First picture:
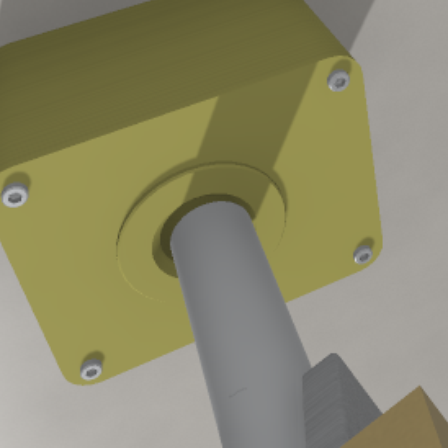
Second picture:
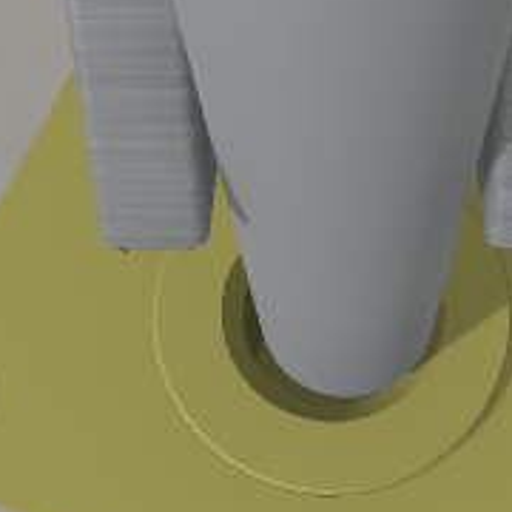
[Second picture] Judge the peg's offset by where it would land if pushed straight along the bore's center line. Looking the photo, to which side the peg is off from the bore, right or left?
Right
